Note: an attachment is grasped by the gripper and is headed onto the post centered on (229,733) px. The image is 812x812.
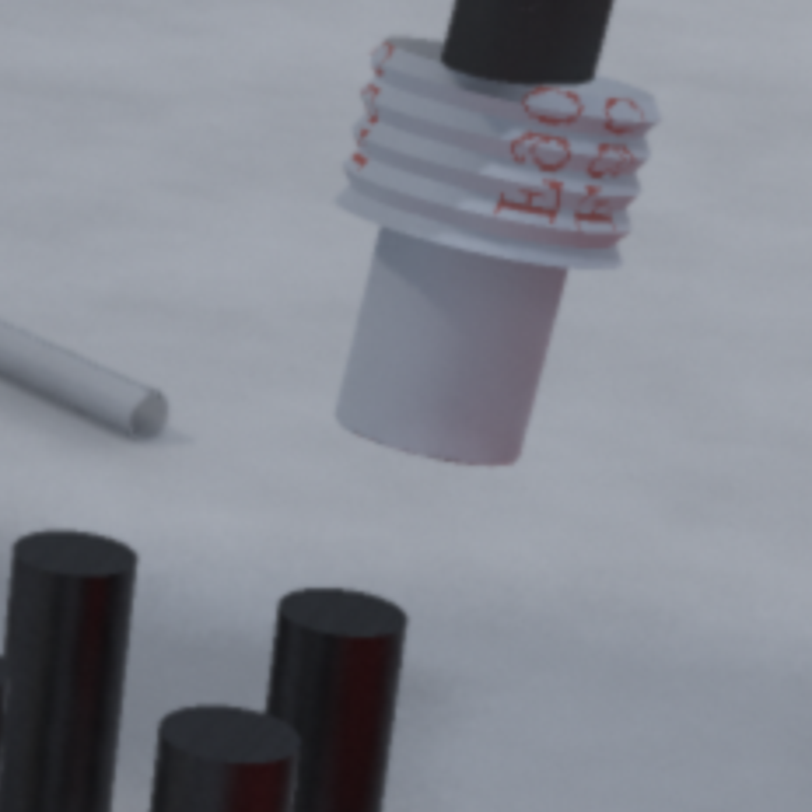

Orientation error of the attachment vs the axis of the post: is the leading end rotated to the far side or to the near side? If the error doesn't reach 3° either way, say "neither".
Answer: Near side
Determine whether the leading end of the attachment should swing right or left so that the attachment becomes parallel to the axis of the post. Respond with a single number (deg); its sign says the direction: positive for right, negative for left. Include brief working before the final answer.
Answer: Leading end at [425, 438]
30 mm back along its center line: [506, 116]
If it were straight, that would be at [468, 116]
The difference has a component of 38.6 px right
At about 11.55 px/mm, that's 38.6 / 11.55 = 3.3 mm
Its rear end leans asin(3.3 / 30) = 6° that way, so its leading end points left
=> 6
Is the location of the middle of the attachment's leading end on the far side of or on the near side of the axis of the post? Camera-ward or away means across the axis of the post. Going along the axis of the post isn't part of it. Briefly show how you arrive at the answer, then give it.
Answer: Leading end at [425, 438], post at [229, 733]
Gap along the axis ≈ 24.9 mm
Pushed straight on, it lands at [392, 690]
Its miss has a component of 64.3 px to the far side
Scale that way ≈ 4.22 px/mm
Offset = 64.3 / 4.22 = 15.2 mm
=> Far side
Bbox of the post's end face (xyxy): [158, 705, 300, 763]
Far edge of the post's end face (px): [234, 706]
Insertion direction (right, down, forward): [-0.06, 0.94, 0.35]
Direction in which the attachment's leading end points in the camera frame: [-0.19, 0.95, 0.26]
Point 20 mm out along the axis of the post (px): [253, 526]
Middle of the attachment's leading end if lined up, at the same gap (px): [259, 473]
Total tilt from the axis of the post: 9°
